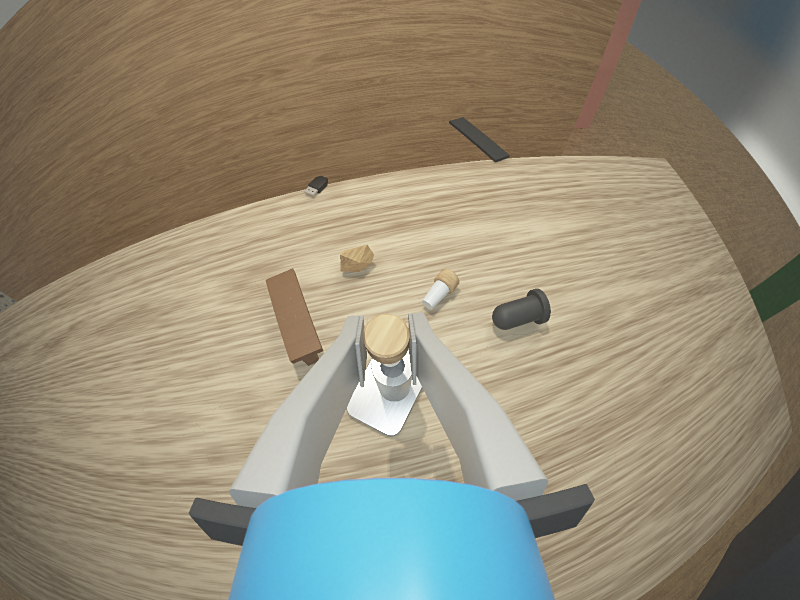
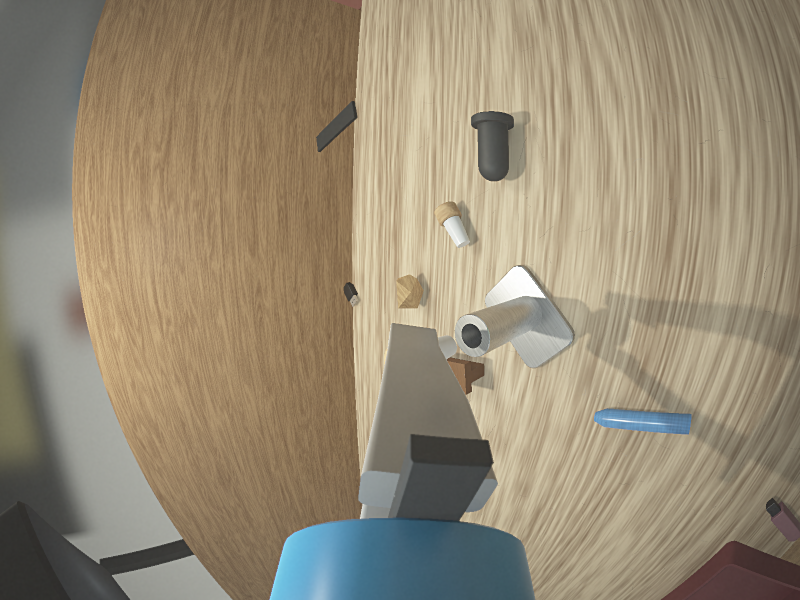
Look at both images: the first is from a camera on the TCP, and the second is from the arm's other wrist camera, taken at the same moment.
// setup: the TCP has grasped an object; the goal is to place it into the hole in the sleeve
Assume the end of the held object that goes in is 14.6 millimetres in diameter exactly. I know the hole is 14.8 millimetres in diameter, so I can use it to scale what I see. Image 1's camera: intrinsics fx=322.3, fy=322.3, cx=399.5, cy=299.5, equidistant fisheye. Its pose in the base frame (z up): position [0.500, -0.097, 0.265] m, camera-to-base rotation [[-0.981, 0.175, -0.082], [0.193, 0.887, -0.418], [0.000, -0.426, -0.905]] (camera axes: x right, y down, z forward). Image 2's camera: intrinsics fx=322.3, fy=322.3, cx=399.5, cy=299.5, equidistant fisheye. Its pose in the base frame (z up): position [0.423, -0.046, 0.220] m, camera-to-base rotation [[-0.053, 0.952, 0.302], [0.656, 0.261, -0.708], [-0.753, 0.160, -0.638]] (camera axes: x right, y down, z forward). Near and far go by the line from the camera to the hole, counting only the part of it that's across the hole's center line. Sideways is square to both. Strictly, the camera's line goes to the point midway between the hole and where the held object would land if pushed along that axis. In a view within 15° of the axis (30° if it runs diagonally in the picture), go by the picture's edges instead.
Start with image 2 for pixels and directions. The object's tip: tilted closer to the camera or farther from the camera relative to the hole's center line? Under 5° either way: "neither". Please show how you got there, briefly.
If it were straight, the object would be seen about 44° from end-on
It's seen about 45° from end-on
Its rear end leans 45 - 44 = 1° farther from the camera, so its tip points closer to the camera
Answer: neither
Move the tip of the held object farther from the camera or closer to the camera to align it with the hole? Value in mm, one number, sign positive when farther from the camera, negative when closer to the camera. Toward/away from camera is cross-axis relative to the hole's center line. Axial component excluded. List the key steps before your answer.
Image 2: tip at [448, 345], hole at [471, 336]
Image 1: tip at [390, 356], hole at [392, 365]
Let g be the gap along the axis, d the offset away from image 2's camera, and s the offset downward in image 2
s ≈ 0.2 mm
In image 2 it looks 13.1 mm out along the axis: 0.64 g + 0.77 d = 13.1
In image 1 it looks -0.7 mm across the axis (right is positive): -0.67 d - 0.74 s = -0.7
Solving: g = 19.5 mm, d = 0.8 mm
Answer: -0.8
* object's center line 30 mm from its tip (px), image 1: [386, 339]
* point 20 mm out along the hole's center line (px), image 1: [391, 357]
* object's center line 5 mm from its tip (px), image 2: [442, 348]
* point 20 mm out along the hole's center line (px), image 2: [448, 345]
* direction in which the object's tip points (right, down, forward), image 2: [0.76, -0.18, 0.63]
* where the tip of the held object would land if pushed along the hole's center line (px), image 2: [470, 336]
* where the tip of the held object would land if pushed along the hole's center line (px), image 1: [391, 365]
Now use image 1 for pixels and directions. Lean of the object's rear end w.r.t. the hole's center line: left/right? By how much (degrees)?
left, 1°
